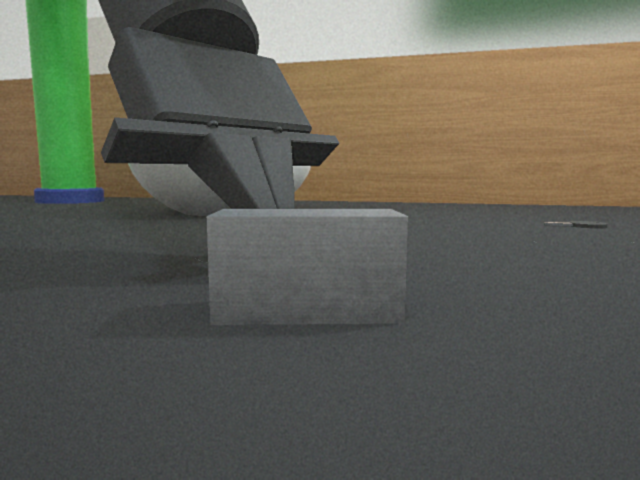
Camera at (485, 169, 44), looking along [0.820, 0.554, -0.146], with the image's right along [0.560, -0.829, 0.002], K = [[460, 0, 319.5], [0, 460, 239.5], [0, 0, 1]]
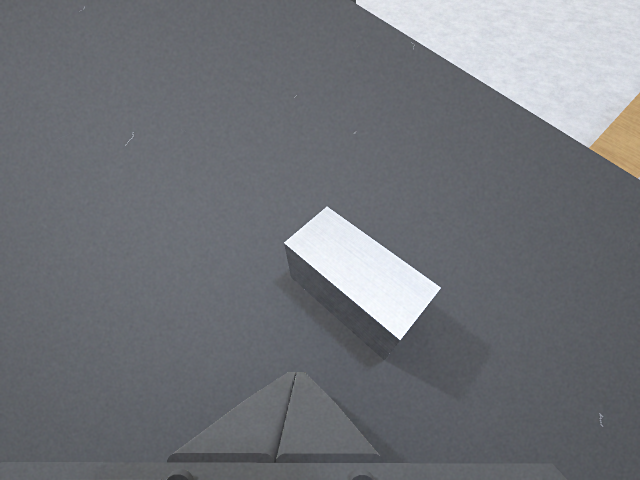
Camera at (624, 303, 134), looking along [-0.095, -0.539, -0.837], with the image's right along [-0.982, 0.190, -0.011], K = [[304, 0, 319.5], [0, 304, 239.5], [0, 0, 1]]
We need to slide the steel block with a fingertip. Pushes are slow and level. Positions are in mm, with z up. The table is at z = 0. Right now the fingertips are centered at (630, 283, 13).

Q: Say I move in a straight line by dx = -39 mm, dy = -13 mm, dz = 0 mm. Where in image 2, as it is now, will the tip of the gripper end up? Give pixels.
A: (388, 322)

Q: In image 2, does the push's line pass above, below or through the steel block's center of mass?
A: Below it

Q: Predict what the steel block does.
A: It slides, and turns counterclockwise by about 20° (seen from above).

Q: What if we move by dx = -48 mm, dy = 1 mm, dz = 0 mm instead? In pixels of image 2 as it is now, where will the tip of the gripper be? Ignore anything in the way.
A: (422, 353)

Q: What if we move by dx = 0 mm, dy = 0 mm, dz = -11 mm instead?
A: (298, 381)

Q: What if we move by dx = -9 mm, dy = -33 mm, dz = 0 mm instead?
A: (306, 290)
